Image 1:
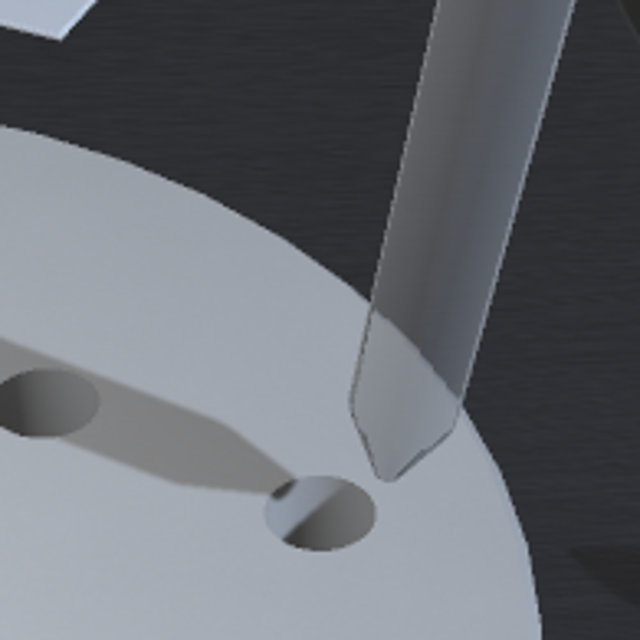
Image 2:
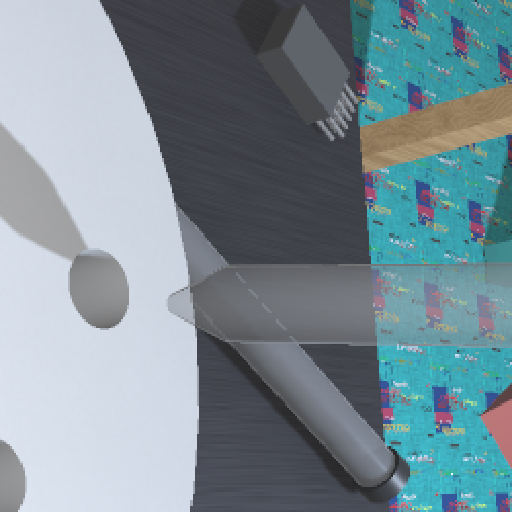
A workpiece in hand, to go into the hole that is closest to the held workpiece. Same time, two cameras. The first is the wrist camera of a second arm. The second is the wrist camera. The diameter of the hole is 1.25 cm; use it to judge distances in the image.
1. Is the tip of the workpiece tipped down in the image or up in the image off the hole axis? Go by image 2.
up
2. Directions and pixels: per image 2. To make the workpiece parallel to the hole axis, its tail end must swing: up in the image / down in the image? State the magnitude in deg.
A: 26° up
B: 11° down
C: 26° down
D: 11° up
D
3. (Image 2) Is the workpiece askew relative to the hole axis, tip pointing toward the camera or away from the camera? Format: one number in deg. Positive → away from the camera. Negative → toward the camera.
-5
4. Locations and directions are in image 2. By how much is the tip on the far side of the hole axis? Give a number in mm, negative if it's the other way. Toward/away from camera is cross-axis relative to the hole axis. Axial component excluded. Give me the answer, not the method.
5.9
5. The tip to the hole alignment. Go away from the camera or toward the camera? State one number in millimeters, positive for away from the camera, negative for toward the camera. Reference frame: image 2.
-5.9
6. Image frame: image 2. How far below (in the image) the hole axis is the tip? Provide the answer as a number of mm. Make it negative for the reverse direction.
4.8
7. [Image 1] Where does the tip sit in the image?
(387, 471)
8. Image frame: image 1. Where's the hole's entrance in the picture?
(320, 512)
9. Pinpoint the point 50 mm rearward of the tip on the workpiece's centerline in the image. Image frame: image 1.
(475, 122)
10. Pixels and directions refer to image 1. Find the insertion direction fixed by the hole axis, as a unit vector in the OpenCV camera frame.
[-0.08, 0.67, 0.74]
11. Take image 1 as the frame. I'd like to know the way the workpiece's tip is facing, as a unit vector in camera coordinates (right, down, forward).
[-0.23, 0.55, 0.80]
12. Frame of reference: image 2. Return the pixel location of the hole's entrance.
(99, 288)
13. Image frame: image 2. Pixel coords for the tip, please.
(172, 303)
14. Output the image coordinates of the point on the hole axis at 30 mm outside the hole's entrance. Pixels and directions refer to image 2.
(252, 251)
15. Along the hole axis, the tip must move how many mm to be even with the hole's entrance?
8.1 mm
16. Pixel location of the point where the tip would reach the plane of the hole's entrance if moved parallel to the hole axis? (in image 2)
(134, 312)
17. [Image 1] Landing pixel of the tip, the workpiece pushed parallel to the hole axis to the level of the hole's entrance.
(386, 526)
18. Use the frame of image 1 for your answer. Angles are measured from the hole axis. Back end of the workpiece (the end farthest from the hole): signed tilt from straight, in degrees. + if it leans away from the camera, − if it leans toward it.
-8°
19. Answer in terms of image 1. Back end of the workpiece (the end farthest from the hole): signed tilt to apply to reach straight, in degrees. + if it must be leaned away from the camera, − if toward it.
8°
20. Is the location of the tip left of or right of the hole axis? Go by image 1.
right
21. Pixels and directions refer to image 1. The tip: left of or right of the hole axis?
right
